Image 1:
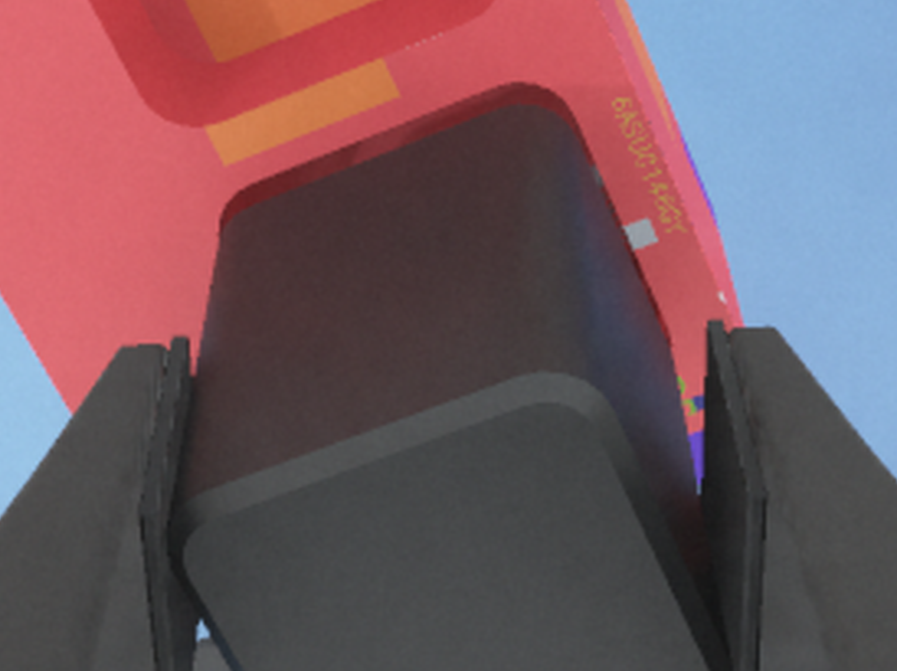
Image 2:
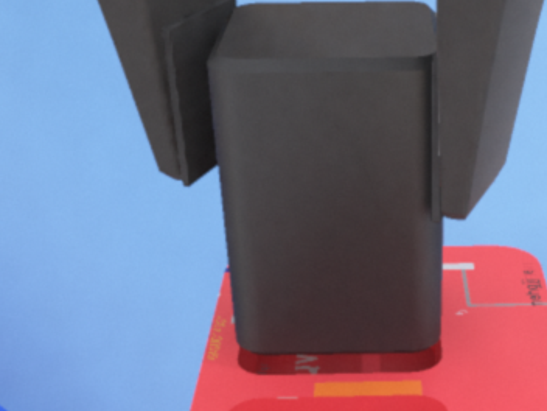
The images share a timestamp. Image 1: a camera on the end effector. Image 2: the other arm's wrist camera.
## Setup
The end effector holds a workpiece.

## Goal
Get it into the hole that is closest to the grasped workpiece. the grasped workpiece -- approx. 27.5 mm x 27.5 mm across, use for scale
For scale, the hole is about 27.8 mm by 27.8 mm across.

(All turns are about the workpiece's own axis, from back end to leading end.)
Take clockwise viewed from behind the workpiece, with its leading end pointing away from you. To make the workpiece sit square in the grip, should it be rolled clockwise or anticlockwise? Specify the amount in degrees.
clockwise, 22 degrees
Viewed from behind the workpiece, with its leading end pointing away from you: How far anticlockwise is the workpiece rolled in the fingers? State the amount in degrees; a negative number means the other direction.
22
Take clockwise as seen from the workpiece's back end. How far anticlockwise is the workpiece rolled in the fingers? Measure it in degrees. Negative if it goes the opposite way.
22
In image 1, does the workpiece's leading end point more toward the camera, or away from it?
away
